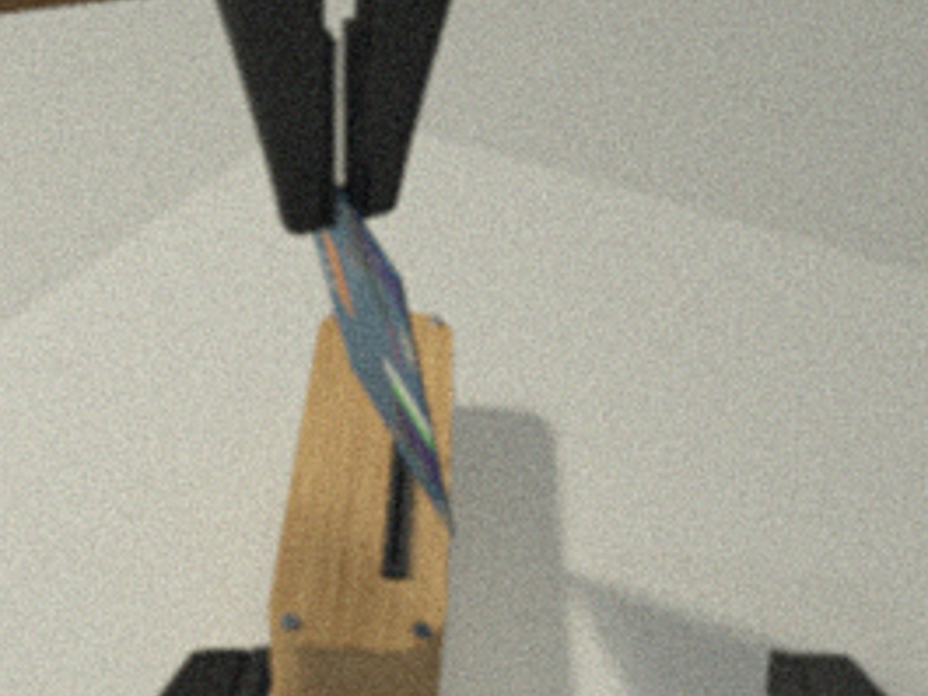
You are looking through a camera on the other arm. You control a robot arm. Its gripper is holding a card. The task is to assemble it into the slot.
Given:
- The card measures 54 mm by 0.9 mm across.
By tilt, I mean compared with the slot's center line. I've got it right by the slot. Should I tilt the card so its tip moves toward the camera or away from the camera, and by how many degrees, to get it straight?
Tip toward the camera, 18°
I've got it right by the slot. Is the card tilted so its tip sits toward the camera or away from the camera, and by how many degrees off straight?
Tip away from the camera, 18°
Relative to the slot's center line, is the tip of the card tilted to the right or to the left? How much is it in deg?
10 deg right
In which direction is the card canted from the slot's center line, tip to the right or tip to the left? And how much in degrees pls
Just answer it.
10 deg right
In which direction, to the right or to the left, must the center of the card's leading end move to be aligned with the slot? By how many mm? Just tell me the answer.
0.6 mm right
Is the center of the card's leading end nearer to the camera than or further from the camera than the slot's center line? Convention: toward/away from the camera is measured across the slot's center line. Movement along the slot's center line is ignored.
Nearer
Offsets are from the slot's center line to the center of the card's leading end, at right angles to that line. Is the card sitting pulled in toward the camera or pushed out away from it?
Pulled in toward the camera, 8.8 mm.
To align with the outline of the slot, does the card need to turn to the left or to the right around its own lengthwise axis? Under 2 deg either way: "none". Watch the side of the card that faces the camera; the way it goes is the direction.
Left
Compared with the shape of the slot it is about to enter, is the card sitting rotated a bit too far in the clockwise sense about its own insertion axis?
No
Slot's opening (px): [400, 484]
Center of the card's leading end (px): [400, 448]
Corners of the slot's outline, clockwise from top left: [402, 417], [408, 417], [398, 562], [391, 561]
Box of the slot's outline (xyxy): [391, 417, 408, 562]
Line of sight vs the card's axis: 34 deg
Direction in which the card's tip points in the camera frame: [0.11, 0.55, 0.83]
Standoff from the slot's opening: 18.8 mm
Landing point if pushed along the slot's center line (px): [396, 509]
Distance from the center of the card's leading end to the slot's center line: 8.8 mm
